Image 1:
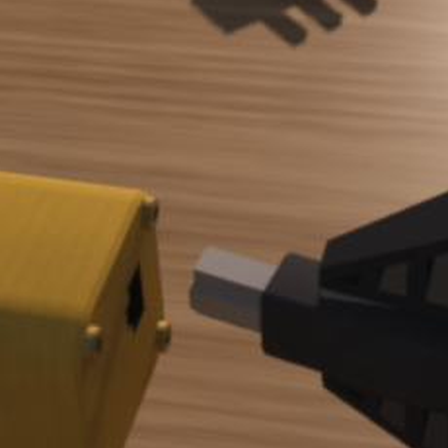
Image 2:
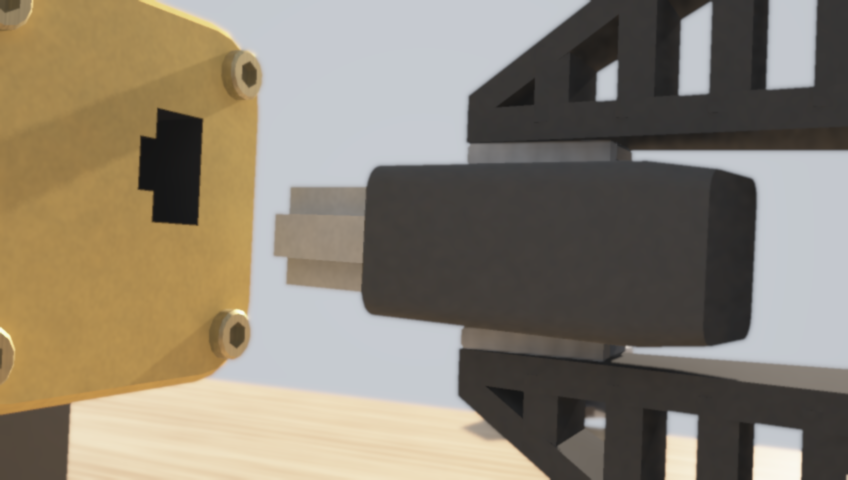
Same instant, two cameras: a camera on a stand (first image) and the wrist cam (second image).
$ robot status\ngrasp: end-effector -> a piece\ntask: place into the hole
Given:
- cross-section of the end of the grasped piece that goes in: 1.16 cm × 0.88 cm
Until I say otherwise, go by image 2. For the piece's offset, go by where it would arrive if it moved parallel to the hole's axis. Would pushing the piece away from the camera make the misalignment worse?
Yes
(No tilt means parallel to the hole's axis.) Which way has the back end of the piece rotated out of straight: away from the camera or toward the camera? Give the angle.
Toward the camera, 11°
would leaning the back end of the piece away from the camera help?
yes
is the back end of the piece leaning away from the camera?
no
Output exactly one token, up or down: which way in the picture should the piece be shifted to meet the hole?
up
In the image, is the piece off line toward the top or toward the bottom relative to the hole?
Toward the bottom
